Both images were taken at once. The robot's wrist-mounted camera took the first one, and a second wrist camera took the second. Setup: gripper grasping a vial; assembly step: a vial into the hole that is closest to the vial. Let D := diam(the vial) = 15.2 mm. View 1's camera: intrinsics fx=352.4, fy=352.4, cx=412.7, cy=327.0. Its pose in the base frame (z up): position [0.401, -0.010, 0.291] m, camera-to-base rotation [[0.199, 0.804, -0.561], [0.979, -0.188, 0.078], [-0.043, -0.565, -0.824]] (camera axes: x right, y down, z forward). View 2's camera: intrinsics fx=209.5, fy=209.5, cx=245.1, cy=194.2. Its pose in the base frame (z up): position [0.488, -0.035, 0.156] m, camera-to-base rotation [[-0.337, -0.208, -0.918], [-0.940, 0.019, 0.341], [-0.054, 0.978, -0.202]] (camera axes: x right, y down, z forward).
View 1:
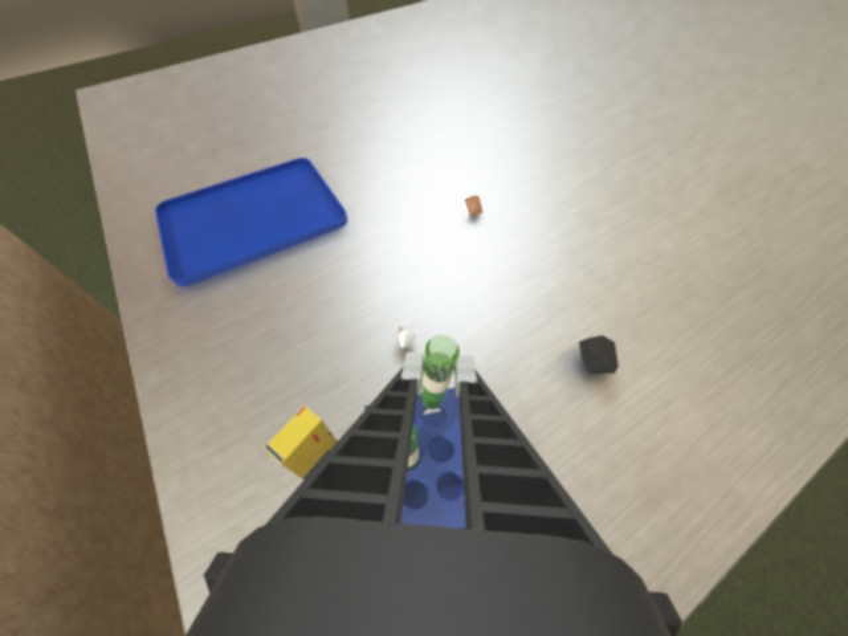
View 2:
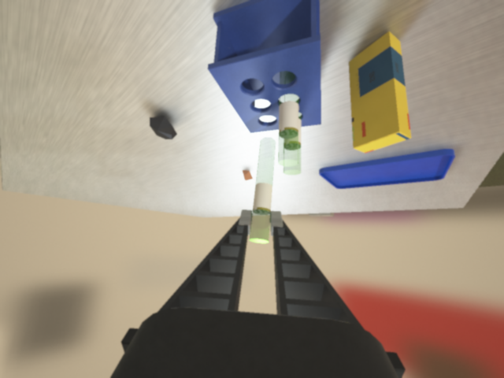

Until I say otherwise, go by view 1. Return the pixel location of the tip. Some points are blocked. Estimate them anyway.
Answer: (432, 398)

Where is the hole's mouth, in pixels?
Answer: (433, 416)

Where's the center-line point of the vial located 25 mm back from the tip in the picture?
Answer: (434, 389)

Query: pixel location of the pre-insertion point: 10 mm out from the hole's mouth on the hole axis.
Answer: (433, 411)

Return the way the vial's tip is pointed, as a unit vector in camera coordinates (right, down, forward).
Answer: [0.00, 0.41, 0.91]

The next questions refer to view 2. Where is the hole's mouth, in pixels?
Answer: (267, 121)

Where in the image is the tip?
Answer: (268, 141)

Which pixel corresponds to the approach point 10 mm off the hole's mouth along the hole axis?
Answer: (267, 130)

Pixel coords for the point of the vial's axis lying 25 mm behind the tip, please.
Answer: (265, 164)

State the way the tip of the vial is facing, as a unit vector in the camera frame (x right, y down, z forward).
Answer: [0.12, -0.92, 0.37]

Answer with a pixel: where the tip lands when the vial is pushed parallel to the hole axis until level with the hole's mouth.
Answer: (268, 124)

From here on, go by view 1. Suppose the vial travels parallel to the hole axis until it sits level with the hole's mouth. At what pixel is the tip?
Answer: (432, 408)

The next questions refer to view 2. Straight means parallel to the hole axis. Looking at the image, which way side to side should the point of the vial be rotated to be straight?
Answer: Left

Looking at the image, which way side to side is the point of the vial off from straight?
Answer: Right

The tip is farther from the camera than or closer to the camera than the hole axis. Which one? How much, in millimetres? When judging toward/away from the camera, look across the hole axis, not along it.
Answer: 6.1 mm farther

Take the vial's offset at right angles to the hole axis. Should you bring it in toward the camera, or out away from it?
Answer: In toward the camera

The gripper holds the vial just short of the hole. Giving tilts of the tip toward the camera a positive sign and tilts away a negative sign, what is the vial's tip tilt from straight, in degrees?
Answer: -10°

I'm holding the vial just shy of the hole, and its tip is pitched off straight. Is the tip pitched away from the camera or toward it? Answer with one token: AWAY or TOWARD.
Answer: AWAY
